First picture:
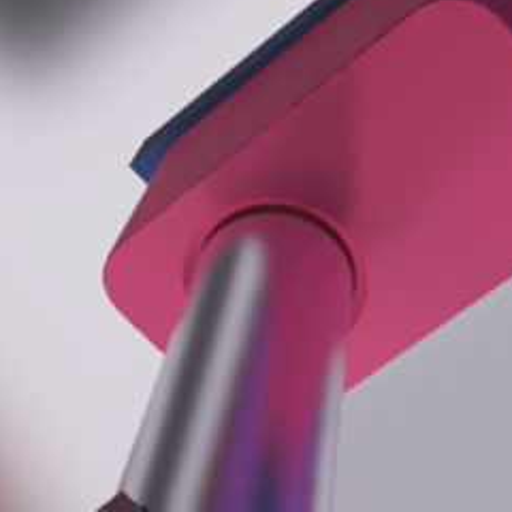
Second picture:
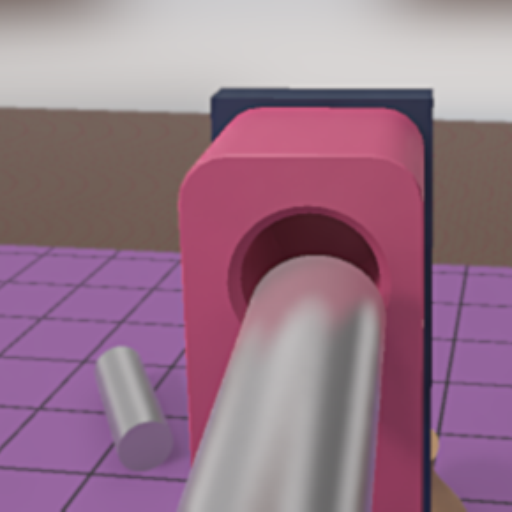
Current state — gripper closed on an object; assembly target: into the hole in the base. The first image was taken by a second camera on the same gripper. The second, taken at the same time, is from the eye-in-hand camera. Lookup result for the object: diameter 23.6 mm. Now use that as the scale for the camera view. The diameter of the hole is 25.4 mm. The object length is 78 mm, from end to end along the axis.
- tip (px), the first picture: (273, 285)
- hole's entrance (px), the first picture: (274, 281)
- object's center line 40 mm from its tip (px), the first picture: (234, 463)
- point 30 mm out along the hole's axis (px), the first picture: (236, 408)
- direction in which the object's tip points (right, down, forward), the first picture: [0.00, -0.27, 0.96]
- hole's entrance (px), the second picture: (309, 284)
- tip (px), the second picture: (317, 318)
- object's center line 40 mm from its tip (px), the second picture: (286, 468)
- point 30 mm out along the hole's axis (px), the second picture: (285, 364)
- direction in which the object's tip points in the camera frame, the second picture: [0.00, -0.27, 0.96]
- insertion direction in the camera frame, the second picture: [0.00, -0.20, 0.98]
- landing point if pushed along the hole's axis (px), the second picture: (321, 301)
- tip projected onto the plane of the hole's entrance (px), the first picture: (280, 260)
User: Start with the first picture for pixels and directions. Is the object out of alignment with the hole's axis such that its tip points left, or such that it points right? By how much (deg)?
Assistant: left, 2°
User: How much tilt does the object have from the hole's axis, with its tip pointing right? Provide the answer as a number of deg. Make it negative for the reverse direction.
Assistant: -2
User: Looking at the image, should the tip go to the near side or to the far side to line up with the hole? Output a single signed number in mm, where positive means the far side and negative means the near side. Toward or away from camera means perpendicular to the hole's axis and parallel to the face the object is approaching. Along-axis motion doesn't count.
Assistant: 4.0
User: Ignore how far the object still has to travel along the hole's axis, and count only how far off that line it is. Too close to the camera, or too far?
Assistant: Too close.
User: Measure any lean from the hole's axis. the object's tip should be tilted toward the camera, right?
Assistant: yes
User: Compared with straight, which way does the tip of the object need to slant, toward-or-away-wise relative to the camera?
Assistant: Toward the camera
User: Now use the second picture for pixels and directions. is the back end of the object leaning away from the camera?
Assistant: yes
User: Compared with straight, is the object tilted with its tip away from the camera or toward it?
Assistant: It's tilted with its tip toward the camera.
